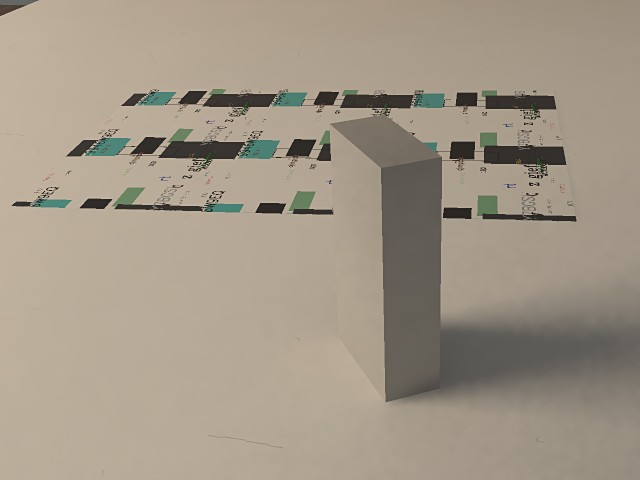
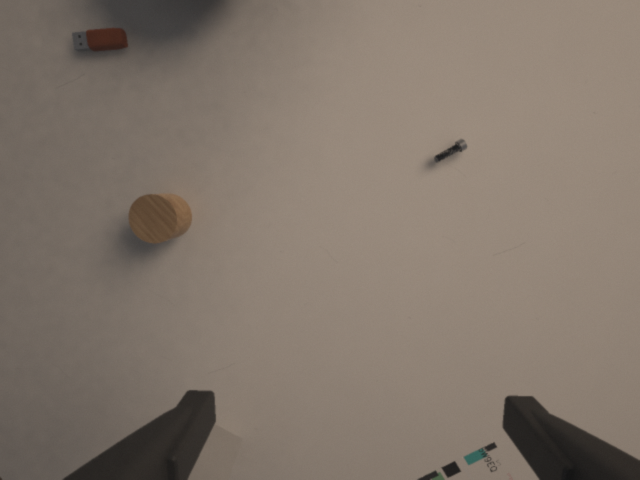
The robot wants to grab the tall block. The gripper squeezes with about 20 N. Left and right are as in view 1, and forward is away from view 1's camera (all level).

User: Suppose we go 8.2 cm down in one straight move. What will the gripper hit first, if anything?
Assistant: Nothing
